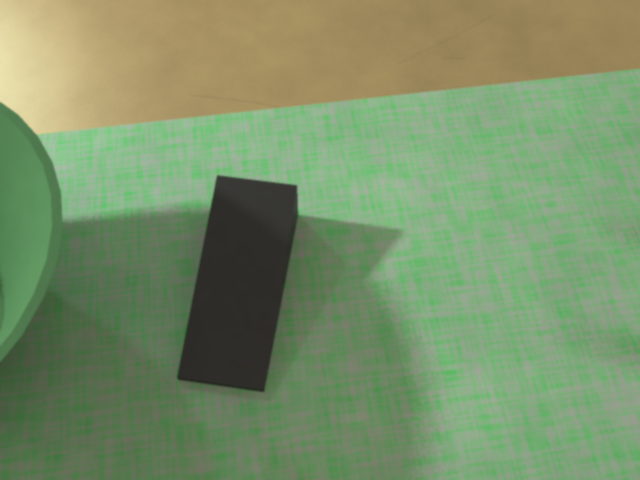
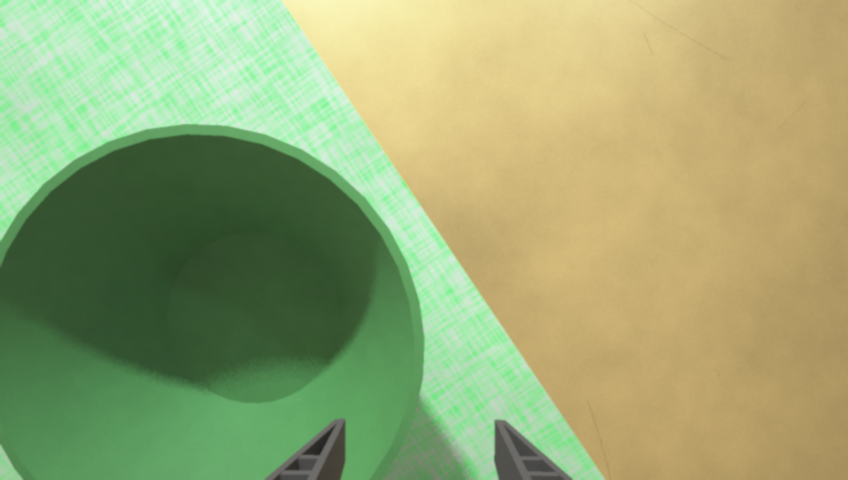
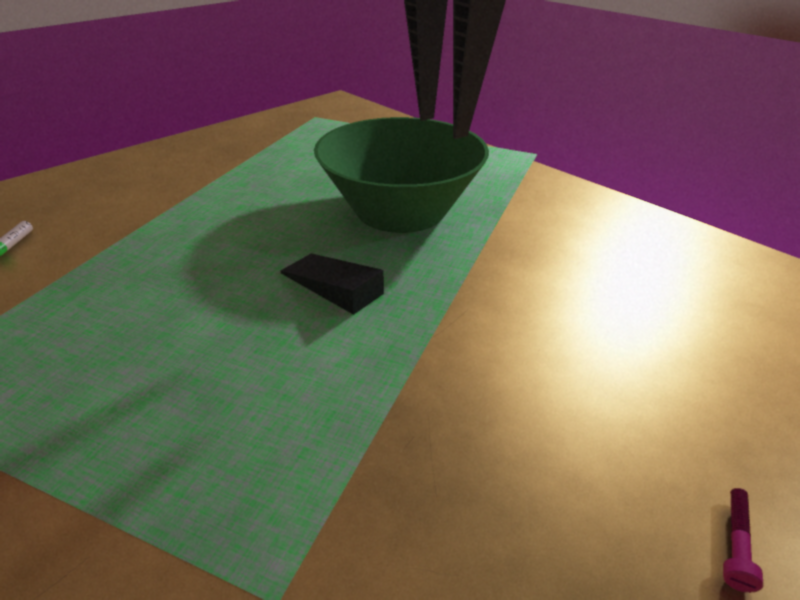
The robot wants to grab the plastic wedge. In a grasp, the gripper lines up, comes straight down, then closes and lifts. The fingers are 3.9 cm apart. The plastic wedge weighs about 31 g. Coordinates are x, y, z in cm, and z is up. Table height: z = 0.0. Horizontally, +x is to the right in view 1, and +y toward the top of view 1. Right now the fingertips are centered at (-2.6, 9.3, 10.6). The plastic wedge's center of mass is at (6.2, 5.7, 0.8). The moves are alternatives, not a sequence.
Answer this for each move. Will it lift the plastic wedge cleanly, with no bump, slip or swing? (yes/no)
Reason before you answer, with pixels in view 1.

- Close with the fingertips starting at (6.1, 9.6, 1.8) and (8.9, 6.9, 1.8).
Open fingertips: (246, 166) and (313, 221)
Their height above the table: 1.8 cm
Way in: clear.
The fingers overlap it by 0.4 cm from their tips.
They meet a corner or a slope.
That's too steep for friction to hold.
Answer: no

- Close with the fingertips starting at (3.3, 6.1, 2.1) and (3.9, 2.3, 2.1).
Open fingertips: (169, 234) and (176, 323)
Their height above the table: 2.1 cm
Way in: clear.
Between the pads: nothing. They close 1.1 cm short of it.
Answer: no
